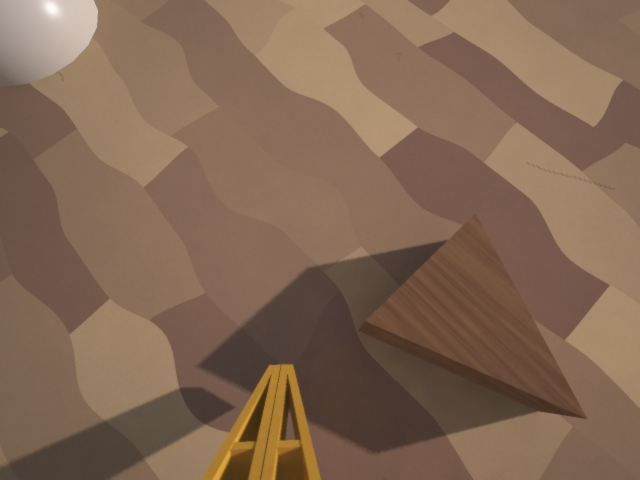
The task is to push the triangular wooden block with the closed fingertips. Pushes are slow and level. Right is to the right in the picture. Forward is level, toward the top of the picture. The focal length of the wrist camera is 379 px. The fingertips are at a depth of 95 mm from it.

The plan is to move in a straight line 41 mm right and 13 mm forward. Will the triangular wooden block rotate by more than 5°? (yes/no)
yes
